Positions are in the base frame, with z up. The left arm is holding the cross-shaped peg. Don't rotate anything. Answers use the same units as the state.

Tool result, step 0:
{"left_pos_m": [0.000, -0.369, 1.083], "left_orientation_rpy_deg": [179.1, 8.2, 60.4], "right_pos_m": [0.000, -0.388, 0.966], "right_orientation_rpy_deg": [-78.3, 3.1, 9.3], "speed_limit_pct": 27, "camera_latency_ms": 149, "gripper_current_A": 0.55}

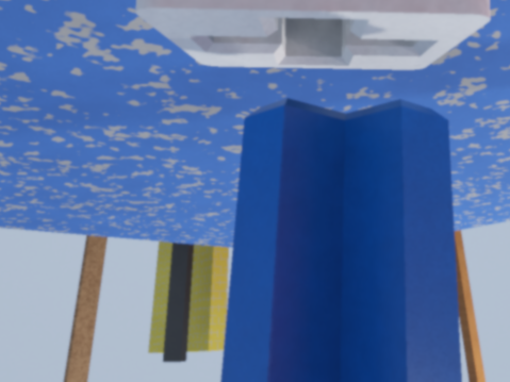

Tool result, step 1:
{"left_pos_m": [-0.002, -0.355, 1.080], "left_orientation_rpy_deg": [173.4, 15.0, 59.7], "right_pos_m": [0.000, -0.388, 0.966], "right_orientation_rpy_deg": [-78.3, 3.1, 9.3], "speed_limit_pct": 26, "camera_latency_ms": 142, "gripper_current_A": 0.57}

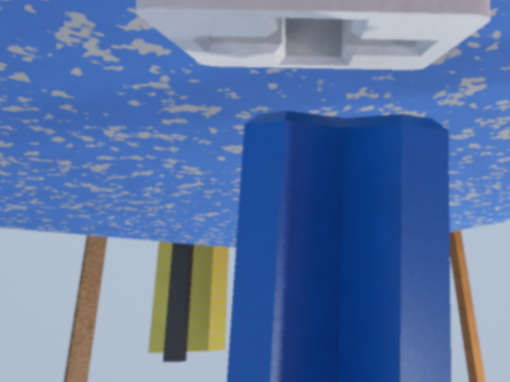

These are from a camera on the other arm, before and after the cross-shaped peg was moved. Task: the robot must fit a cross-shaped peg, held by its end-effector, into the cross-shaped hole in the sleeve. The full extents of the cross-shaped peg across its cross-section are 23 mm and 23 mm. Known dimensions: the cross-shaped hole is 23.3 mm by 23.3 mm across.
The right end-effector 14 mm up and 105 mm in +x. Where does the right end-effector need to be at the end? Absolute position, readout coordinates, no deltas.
[0.105, -0.388, 0.980]
